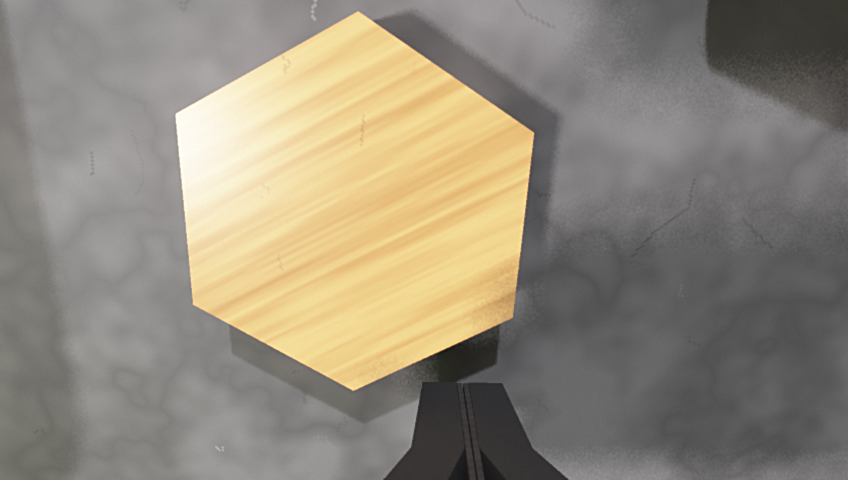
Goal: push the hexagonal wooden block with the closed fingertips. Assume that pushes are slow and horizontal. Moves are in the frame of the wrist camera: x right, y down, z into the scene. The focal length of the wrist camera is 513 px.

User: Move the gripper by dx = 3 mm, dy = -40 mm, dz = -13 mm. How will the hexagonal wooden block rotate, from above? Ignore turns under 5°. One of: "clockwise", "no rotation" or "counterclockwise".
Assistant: counterclockwise

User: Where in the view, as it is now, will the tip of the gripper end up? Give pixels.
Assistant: (483, 192)

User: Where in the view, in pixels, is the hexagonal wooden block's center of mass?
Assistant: (360, 211)
